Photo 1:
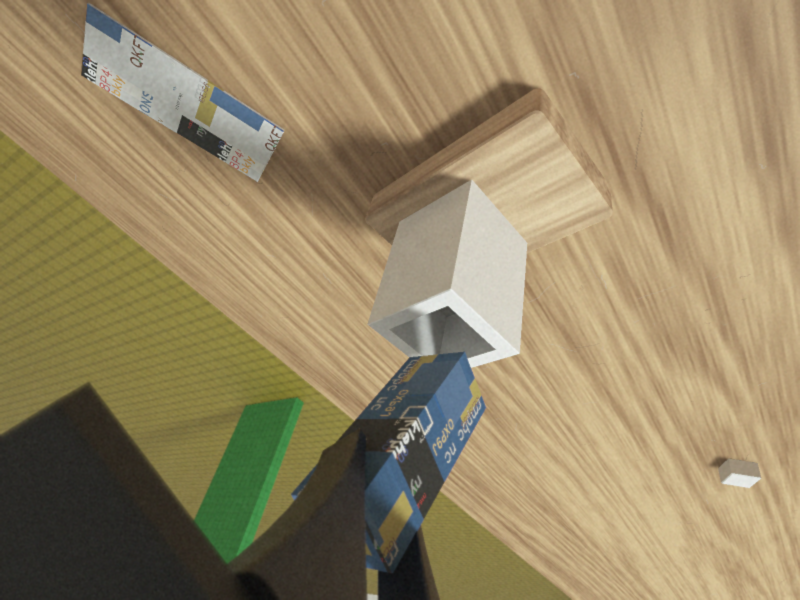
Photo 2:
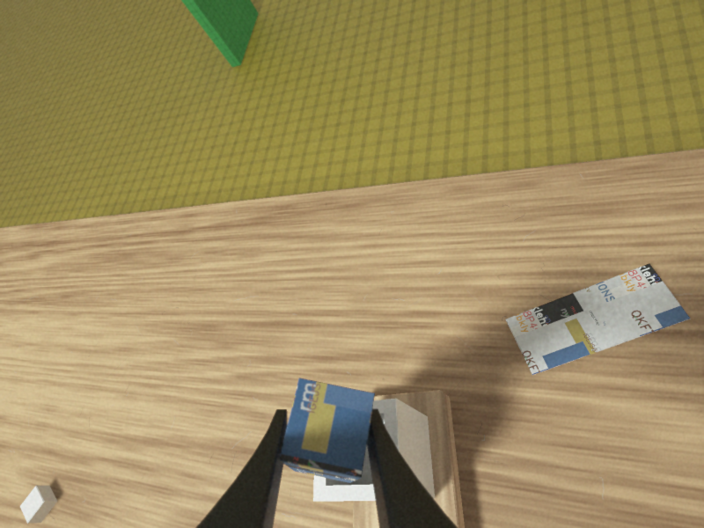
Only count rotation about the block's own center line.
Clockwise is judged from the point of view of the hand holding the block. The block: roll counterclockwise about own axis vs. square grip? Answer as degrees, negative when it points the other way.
-12
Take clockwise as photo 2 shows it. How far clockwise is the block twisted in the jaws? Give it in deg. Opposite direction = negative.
12
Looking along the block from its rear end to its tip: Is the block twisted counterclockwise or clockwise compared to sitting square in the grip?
Clockwise
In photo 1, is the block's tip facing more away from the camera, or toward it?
Away
